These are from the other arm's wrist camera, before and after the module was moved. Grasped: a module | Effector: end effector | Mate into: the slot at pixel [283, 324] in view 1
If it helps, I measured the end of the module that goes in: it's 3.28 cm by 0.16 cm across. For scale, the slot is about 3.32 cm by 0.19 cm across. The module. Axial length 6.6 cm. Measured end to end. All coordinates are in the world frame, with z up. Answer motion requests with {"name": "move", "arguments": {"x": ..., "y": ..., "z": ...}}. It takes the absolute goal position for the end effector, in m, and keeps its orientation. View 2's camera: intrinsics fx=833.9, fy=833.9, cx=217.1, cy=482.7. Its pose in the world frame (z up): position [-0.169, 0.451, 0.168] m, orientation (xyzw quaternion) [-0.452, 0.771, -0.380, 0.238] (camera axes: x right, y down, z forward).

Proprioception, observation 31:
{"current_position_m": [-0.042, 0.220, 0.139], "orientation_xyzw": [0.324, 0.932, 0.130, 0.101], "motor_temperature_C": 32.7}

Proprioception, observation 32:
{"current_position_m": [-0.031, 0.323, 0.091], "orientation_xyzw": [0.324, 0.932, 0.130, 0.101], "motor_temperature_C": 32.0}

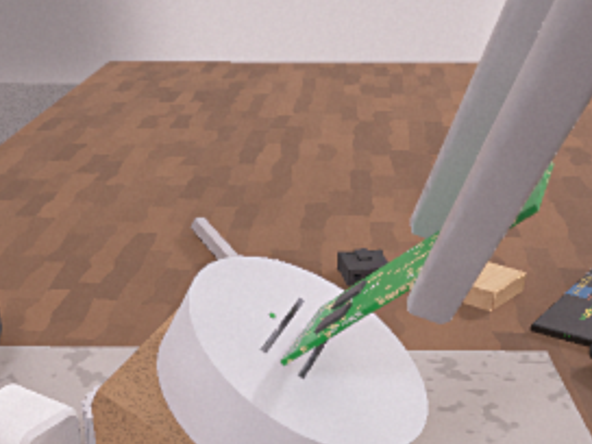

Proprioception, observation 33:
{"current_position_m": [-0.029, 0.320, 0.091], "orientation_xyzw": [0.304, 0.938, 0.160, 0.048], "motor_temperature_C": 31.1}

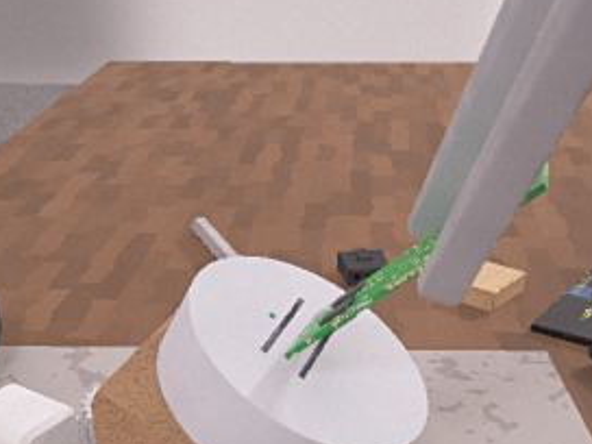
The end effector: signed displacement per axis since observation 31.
[0.013, 0.100, -0.048]

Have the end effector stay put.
{"name": "move", "arguments": {"x": -0.029, "y": 0.320, "z": 0.091}}
